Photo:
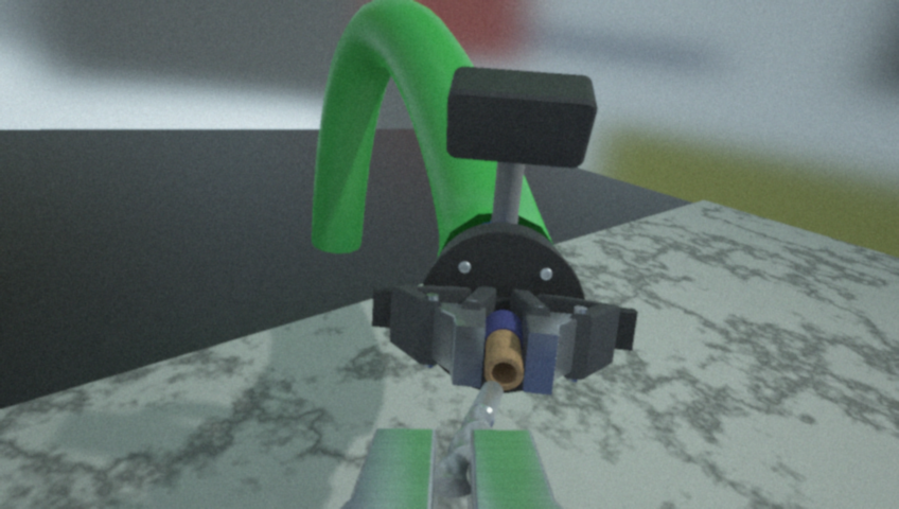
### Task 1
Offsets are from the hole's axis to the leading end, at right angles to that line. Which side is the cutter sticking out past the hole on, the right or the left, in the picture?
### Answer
left
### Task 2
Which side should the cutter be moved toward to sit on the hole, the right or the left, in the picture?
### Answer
right
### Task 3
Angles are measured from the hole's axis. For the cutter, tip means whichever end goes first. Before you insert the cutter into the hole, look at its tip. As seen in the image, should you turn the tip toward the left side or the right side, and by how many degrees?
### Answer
The left side, 4 degrees
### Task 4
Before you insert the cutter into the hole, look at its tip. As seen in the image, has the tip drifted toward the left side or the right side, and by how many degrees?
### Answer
The right side, 4 degrees
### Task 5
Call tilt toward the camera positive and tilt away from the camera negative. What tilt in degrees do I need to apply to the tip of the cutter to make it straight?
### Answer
+22°
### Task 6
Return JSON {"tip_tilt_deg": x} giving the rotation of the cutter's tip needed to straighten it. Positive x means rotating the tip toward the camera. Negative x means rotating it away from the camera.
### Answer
{"tip_tilt_deg": 22}
